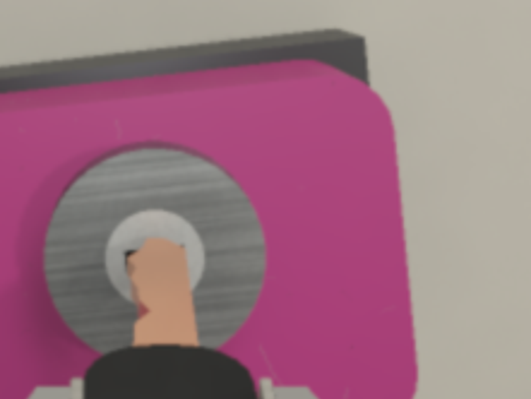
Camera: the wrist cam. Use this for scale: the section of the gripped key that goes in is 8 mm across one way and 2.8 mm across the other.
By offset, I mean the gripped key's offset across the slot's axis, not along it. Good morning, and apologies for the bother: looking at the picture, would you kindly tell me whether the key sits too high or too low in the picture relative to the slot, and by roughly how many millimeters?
Too high, by 2.0 mm
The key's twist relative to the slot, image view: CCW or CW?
CW
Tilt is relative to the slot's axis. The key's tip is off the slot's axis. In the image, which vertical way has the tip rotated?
Up
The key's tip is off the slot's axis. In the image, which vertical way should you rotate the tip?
Down
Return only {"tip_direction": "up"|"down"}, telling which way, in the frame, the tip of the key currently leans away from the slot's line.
{"tip_direction": "up"}
